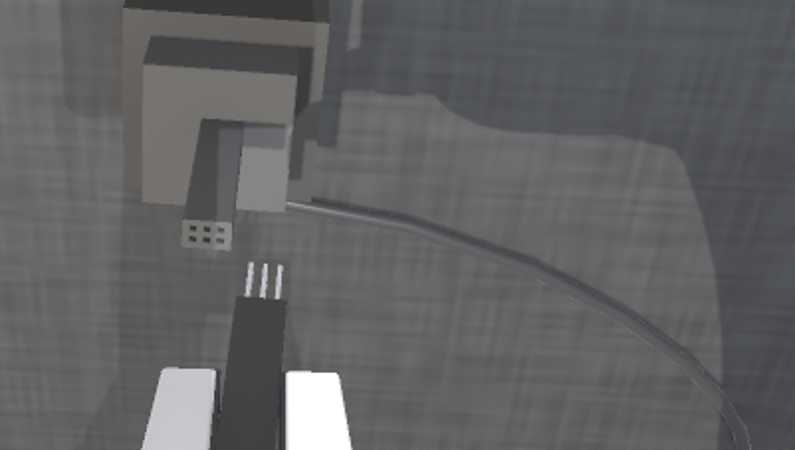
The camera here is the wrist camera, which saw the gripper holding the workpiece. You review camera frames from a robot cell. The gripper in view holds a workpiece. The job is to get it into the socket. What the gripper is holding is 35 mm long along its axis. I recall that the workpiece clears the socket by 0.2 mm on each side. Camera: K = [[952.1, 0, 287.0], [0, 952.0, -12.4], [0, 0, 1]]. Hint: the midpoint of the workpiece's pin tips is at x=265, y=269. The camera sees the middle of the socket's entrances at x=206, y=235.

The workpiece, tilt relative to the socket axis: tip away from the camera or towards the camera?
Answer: Towards

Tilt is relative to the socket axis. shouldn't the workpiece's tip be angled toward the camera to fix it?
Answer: no

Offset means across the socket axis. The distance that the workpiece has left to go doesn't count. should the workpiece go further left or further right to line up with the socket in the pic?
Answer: further left

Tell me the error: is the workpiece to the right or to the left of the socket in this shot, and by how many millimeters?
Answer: To the right, 11.1 millimeters

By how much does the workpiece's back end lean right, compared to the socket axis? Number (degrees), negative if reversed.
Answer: -2

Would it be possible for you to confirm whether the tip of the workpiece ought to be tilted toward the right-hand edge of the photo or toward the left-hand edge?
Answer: It ought to be tilted toward the left-hand edge.
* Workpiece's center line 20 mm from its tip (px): x=254, y=373
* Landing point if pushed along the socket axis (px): x=267, y=240
